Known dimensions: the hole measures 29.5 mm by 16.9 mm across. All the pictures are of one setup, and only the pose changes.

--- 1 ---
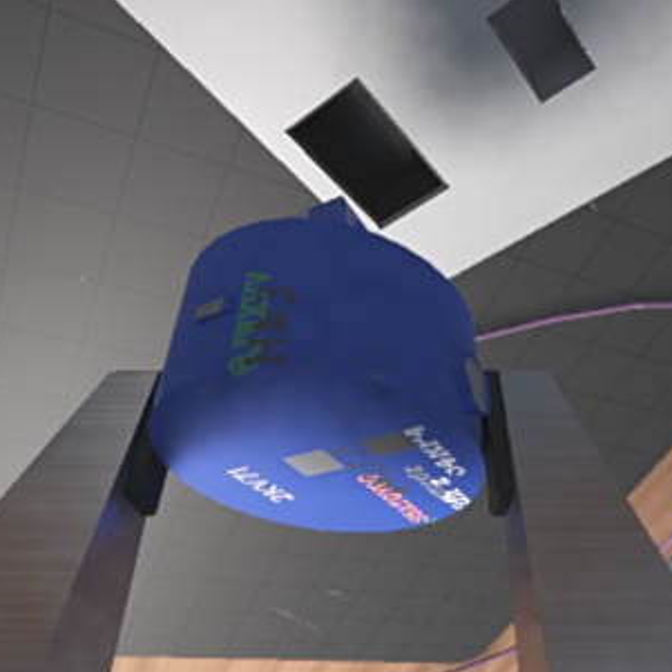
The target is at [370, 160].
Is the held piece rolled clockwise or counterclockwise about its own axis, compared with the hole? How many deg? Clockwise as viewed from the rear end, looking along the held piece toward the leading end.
Clockwise, 10°

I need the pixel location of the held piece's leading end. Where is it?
[343, 263]

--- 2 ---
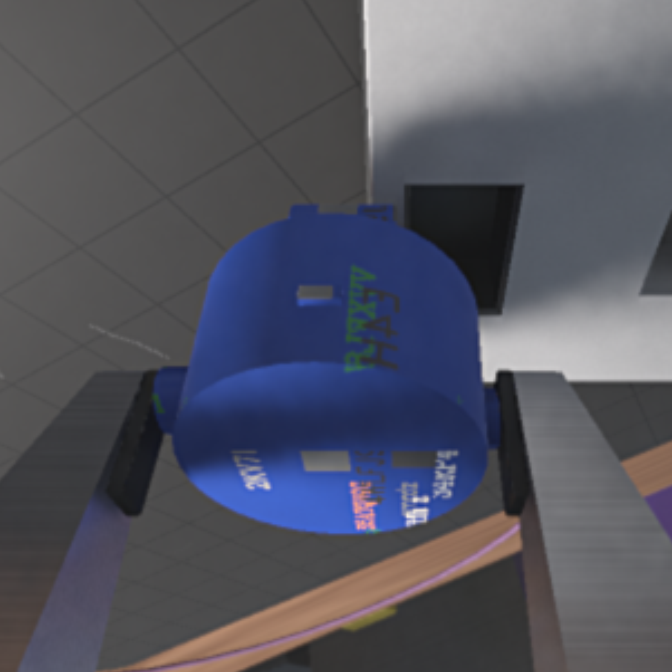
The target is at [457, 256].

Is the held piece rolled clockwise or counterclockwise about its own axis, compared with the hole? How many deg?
0°

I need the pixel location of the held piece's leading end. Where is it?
[349, 263]
